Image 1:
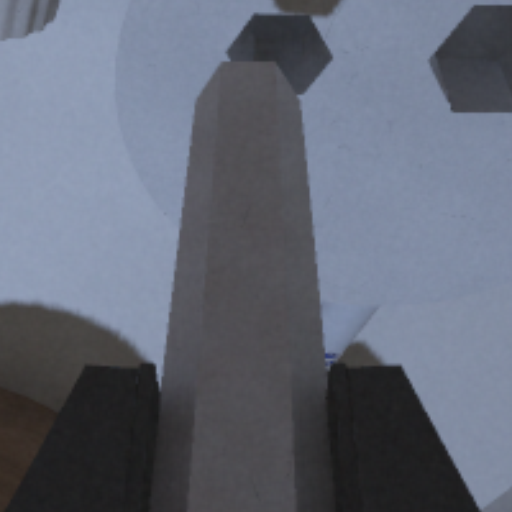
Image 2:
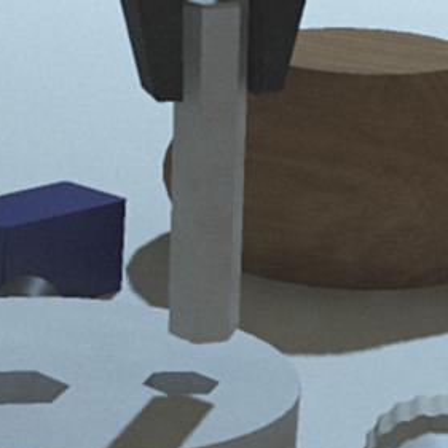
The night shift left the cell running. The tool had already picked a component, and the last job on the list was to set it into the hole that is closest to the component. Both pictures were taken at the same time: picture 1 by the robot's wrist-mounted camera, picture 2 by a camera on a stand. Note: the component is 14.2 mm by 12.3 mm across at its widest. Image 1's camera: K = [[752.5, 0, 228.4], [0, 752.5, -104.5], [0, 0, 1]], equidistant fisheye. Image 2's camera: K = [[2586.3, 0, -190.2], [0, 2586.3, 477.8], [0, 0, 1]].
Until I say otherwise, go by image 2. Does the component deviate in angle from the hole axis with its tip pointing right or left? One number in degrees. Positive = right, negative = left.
2

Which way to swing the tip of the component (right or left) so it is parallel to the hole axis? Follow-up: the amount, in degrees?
left, 2 deg

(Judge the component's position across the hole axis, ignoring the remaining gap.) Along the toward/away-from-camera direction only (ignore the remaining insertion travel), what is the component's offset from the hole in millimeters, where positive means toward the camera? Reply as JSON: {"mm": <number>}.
{"mm": -2}

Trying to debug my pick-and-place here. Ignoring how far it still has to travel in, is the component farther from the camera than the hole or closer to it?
Farther

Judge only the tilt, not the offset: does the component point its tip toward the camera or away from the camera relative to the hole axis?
away

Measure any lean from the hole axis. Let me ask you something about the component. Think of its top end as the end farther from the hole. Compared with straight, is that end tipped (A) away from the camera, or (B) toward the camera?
B

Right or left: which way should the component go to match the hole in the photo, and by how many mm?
Left, 4 mm

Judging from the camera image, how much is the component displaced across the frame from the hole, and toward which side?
4 mm toward the right
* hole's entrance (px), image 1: (279, 55)
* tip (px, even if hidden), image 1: (248, 97)
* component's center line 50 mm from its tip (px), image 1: (244, 405)
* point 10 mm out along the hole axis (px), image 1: (278, 94)
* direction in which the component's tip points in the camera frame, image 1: [0.03, -0.30, 0.96]
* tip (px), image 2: (203, 333)
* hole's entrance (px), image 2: (181, 383)
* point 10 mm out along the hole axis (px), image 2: (183, 335)
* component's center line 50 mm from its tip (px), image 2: (210, 89)
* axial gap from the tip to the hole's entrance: 10 mm
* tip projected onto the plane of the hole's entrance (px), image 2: (200, 381)
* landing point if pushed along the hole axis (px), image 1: (251, 58)

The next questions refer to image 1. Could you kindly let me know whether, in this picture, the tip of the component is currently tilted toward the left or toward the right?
The tip is tilted toward the left.

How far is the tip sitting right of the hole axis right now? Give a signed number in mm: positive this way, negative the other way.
-4
